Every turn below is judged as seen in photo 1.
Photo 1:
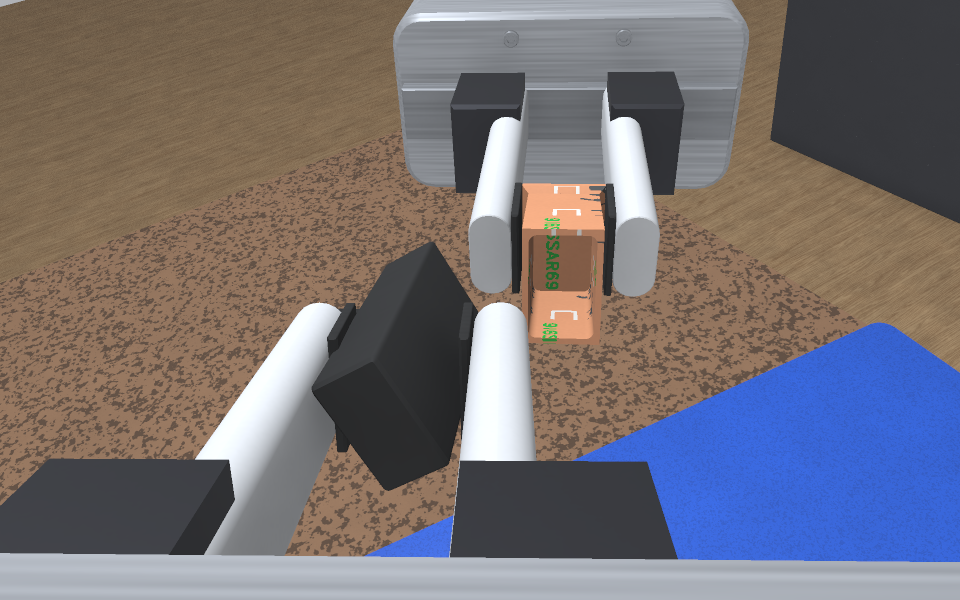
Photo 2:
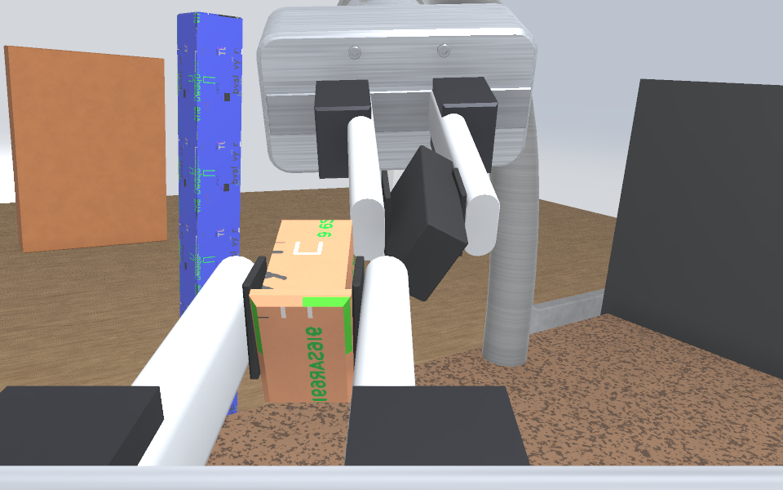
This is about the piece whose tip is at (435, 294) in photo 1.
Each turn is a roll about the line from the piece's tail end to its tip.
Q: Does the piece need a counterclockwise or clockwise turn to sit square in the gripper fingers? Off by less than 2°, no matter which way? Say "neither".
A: Clockwise
